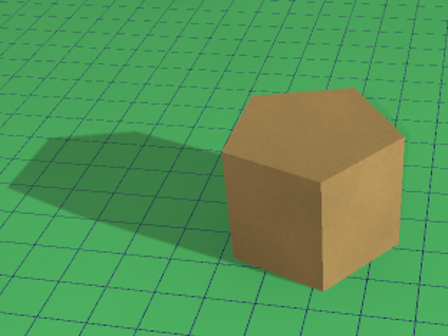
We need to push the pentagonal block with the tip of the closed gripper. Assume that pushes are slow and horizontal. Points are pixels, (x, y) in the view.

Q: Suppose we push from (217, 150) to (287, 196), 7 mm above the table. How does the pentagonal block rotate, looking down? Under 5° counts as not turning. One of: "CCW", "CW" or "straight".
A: straight
